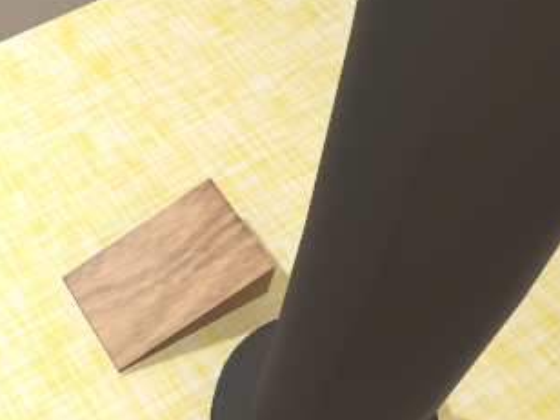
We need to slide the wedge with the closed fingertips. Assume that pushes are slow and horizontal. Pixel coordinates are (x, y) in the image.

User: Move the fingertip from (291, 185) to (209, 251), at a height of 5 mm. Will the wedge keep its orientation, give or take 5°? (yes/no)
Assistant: yes
